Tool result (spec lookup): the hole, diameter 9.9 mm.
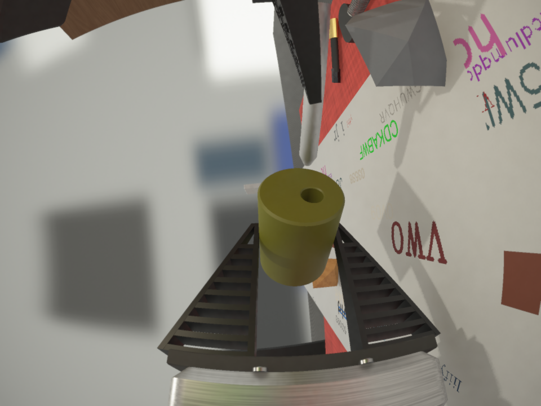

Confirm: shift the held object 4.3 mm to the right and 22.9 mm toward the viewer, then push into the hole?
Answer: Yes. It's already straight, so go ahead.
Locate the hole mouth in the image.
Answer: (312, 194)
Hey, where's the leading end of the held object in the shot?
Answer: (307, 164)
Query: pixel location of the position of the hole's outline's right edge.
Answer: (323, 196)
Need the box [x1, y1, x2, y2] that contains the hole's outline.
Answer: [301, 187, 323, 202]
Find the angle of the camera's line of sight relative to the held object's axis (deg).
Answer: 57°
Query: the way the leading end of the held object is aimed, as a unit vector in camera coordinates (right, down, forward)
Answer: [0.00, 0.75, 0.66]
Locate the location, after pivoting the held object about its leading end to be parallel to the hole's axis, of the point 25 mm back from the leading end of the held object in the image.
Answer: (311, 118)
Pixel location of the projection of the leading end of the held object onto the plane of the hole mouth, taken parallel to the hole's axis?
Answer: (307, 164)
